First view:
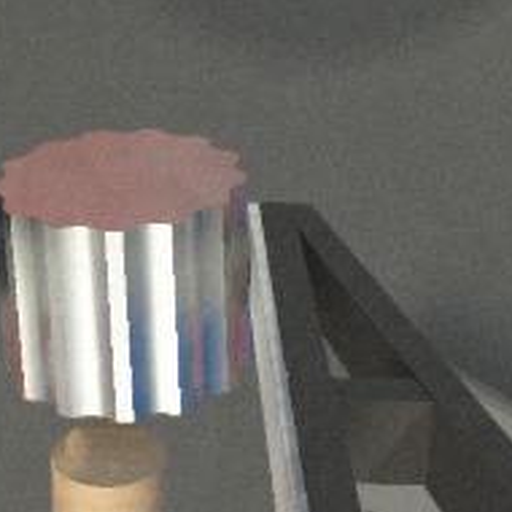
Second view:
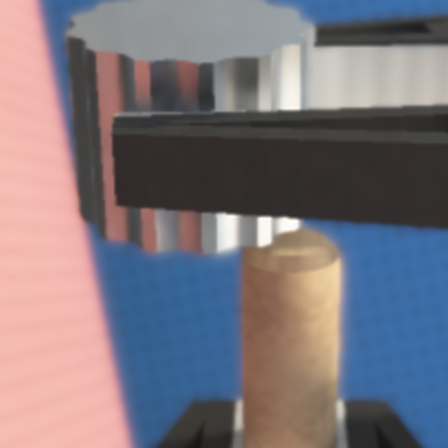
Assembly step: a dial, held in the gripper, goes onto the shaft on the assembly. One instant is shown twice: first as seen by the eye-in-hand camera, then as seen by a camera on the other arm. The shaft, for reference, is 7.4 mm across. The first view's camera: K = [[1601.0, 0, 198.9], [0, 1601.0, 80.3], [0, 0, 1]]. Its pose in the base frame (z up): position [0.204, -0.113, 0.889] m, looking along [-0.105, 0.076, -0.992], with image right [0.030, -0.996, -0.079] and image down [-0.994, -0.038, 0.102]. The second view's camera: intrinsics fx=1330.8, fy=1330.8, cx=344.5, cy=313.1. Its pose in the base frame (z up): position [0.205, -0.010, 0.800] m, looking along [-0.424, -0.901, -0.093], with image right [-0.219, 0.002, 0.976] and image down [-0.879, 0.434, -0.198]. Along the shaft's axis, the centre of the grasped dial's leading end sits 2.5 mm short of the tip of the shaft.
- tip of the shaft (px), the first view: (108, 442)
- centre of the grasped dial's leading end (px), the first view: (129, 355)
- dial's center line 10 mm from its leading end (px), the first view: (121, 222)
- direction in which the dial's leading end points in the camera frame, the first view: [0.04, 0.94, 0.34]
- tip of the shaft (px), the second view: (290, 240)
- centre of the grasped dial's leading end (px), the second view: (195, 204)
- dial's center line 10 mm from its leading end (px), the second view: (191, 71)
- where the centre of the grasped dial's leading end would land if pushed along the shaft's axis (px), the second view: (196, 236)
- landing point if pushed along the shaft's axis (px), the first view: (129, 387)
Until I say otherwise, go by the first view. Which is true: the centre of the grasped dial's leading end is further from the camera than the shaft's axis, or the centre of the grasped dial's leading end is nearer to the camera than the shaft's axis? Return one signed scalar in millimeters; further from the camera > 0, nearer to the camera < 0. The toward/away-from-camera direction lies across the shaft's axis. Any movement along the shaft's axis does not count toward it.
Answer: 7
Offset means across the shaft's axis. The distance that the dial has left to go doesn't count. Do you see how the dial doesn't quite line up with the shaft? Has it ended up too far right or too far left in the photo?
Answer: It's ended up too far right.
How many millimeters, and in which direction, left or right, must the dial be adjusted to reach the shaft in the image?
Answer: 1 mm, left
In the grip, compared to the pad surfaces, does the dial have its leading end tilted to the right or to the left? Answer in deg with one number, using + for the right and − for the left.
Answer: 4
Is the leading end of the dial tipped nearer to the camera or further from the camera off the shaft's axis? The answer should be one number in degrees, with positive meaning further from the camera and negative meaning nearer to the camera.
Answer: 0
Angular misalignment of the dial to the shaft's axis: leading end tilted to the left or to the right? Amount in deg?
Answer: right, 3°
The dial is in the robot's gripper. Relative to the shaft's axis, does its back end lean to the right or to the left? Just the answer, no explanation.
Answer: left
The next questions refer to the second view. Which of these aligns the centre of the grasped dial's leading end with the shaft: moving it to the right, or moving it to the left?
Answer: right
